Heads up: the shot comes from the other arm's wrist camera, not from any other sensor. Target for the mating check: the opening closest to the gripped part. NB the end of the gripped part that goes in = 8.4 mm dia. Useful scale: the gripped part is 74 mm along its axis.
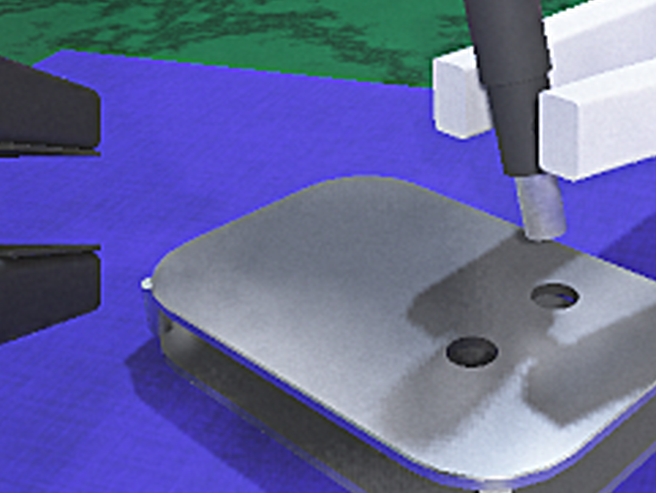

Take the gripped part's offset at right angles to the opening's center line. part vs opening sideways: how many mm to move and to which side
2 mm, right

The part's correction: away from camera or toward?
Toward the camera.

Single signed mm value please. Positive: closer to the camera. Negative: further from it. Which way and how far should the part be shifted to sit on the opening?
6

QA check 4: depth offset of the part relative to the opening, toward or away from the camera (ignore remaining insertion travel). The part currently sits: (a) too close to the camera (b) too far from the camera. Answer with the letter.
b

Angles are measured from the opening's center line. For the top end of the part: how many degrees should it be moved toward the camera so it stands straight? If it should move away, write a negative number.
+10°

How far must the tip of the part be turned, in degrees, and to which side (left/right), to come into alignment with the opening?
12 degrees, left
